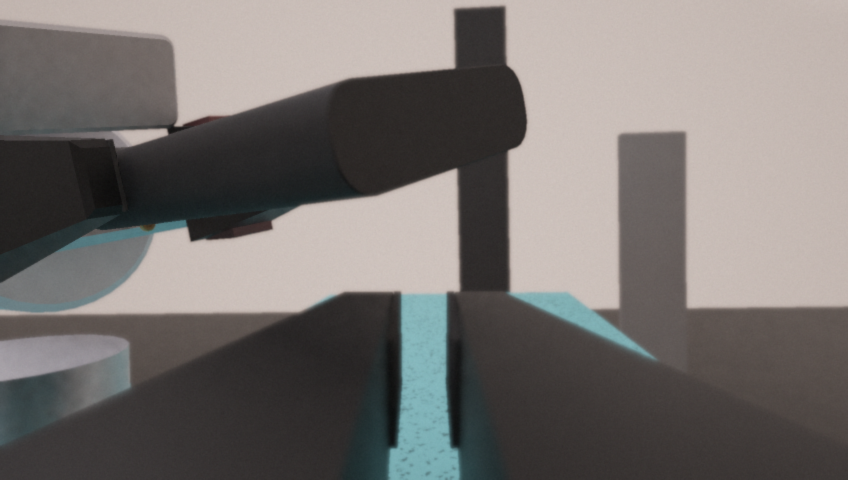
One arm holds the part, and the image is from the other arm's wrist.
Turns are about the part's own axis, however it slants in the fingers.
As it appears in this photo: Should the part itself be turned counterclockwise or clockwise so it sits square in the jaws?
clockwise
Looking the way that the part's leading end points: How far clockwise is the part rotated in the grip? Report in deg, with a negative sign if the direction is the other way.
+5
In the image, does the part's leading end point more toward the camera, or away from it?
toward
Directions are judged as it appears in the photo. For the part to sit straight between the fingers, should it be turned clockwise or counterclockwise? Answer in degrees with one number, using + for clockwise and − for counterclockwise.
+5
